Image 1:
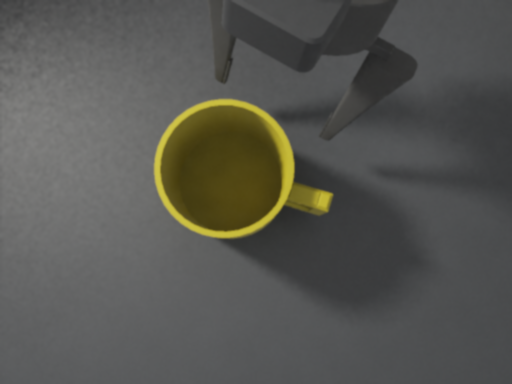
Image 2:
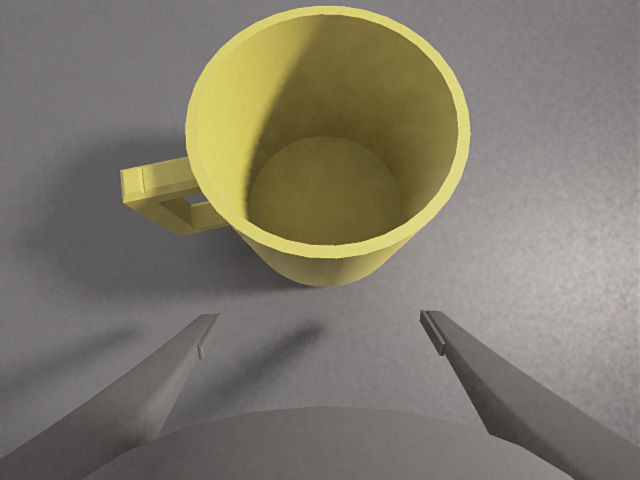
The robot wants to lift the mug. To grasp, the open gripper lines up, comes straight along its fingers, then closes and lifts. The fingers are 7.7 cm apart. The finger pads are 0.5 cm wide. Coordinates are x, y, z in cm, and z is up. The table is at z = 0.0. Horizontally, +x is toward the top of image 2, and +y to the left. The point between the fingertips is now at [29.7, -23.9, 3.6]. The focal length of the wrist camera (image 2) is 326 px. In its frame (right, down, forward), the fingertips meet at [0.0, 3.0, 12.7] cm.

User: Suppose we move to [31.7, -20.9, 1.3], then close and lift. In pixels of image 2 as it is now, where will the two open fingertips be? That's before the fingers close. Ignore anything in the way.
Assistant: [177, 275] and [340, 273]

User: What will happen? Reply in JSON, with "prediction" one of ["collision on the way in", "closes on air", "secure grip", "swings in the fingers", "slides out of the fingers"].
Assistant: {"prediction": "collision on the way in"}
